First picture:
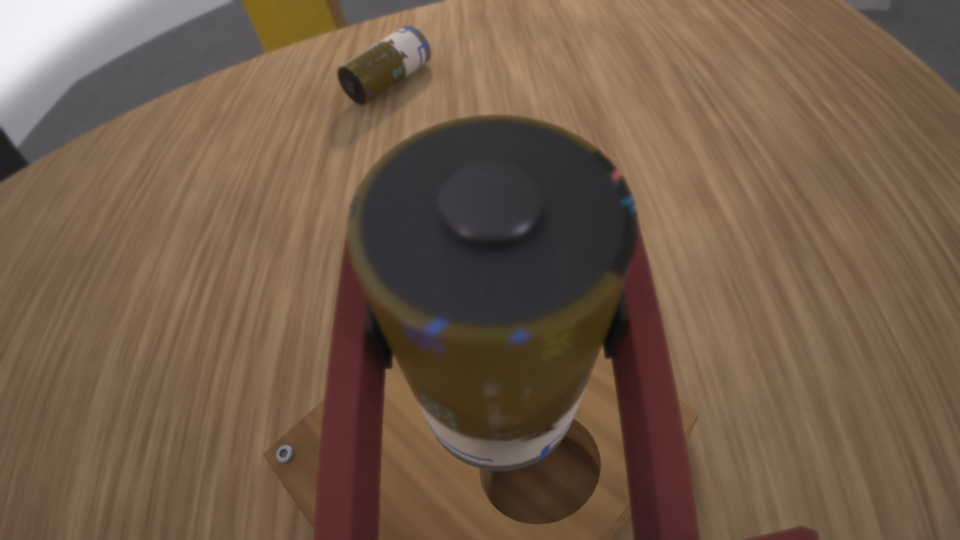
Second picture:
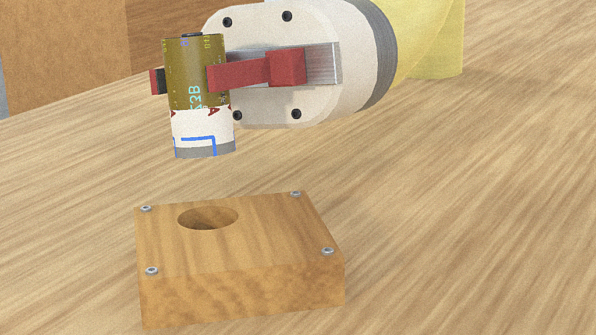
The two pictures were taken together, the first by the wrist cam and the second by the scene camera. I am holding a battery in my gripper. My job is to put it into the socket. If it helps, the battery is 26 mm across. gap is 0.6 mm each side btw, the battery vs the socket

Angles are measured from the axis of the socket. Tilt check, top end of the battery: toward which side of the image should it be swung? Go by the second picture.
Right

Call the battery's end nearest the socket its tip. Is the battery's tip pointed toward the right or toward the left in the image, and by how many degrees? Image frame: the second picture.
Toward the right, 3°

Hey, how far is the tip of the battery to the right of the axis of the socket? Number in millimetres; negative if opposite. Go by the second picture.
+1

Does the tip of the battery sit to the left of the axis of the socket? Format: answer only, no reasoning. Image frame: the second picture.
No

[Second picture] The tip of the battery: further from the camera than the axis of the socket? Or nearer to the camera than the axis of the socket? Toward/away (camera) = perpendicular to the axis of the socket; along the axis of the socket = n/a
Nearer

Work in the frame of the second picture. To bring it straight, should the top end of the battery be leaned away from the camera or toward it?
Lean it 10 degrees toward the camera.

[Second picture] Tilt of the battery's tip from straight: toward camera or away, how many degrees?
Toward, 10°
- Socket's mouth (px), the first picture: [539, 465]
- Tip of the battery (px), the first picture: [500, 398]
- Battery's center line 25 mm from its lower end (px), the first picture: [497, 333]
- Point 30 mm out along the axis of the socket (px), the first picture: [521, 413]
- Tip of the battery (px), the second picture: [205, 153]
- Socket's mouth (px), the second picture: [207, 217]
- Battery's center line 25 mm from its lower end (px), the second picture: [199, 95]
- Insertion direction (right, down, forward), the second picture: [0.03, 0.94, 0.34]
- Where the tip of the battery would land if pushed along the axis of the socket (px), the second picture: [210, 221]
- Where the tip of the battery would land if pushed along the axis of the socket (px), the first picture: [523, 455]

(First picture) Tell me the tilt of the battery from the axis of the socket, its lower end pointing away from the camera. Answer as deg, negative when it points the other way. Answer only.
+9
